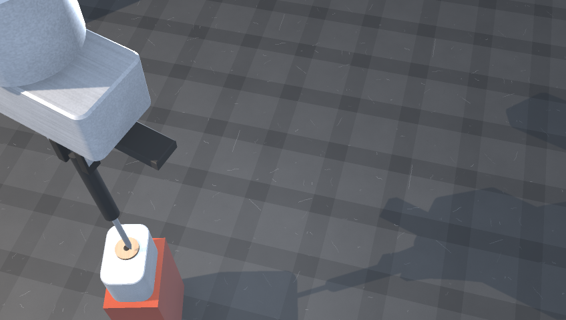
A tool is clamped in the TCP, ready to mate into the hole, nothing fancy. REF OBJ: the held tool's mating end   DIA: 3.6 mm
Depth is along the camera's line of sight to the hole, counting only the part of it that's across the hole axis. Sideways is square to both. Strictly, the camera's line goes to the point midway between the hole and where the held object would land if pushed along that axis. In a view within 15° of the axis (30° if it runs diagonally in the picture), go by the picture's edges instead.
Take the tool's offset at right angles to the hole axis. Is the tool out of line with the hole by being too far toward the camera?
Yes
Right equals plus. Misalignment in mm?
2 mm
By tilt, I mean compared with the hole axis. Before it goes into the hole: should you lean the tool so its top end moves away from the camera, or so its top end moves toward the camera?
toward
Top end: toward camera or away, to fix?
toward
